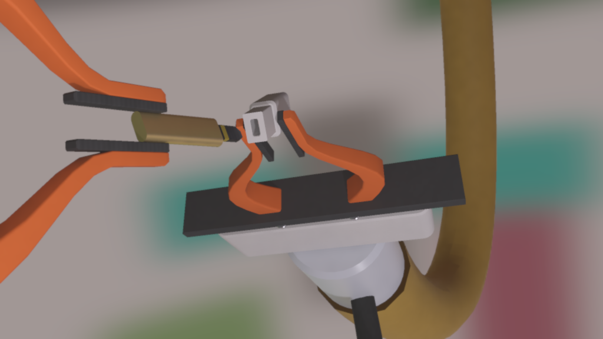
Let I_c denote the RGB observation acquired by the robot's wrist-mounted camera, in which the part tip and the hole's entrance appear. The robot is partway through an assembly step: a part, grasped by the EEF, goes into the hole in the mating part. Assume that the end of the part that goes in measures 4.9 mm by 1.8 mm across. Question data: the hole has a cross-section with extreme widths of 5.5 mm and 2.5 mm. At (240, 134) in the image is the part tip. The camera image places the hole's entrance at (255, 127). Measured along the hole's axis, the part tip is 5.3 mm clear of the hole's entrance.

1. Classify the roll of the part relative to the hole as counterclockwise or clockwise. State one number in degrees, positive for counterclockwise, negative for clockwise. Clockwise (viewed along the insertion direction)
21
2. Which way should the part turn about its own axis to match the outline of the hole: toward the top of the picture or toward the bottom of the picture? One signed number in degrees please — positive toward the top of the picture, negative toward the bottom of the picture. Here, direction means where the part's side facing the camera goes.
-21
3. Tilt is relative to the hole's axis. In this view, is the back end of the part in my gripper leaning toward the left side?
Yes
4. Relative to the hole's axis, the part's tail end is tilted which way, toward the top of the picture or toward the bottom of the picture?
Up
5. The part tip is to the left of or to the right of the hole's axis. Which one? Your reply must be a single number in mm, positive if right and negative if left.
-3
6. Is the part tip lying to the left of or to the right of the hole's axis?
Left
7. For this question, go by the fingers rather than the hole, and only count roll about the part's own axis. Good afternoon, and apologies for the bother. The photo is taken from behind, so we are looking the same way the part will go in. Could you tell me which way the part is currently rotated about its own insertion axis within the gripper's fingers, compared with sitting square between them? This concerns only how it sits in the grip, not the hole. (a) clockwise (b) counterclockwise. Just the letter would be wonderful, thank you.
b
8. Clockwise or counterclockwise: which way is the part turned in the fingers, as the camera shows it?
counterclockwise
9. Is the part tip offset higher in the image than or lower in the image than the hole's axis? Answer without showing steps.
Lower
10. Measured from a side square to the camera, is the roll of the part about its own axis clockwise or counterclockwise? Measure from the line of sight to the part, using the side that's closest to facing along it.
Counterclockwise
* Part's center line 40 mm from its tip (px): (141, 126)
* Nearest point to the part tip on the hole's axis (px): (250, 130)
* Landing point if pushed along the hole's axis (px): (245, 131)
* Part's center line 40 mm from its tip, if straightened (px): (196, 168)
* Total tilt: 26 degrees
